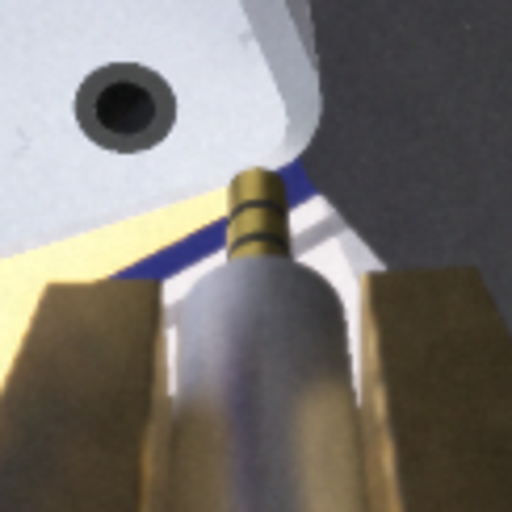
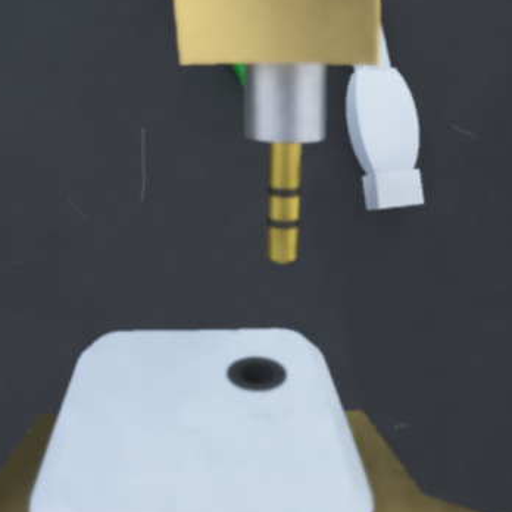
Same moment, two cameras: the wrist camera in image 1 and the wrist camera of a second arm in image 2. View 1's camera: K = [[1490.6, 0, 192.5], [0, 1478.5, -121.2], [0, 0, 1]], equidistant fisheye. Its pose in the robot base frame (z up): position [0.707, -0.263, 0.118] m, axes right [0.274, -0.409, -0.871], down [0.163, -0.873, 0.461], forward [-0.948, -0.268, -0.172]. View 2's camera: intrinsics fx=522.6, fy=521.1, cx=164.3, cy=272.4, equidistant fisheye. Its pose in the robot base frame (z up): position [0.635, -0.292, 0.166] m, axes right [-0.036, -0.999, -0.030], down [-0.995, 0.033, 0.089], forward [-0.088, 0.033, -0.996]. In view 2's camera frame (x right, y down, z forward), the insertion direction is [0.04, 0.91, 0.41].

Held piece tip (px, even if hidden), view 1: (257, 189)
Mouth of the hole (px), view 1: (125, 108)
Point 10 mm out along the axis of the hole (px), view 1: (114, 184)
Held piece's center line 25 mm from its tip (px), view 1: (266, 466)
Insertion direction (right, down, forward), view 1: [0.02, -0.30, 0.95]
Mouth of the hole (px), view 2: (256, 373)
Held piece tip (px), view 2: (281, 259)
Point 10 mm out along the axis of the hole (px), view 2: (260, 290)
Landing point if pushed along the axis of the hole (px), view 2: (277, 336)
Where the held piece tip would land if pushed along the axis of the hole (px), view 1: (254, 111)

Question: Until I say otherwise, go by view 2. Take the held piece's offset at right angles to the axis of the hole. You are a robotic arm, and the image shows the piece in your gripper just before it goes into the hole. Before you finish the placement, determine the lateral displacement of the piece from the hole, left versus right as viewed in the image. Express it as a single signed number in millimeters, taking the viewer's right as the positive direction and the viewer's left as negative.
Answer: +2.1 mm

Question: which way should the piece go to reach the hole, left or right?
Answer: left

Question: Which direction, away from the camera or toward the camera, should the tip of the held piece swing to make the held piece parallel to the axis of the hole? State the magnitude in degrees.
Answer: 0°

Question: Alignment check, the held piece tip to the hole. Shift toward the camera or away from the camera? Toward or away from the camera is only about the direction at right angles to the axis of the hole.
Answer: Toward

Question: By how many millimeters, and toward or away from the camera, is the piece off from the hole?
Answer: 8.0 mm away from the camera.
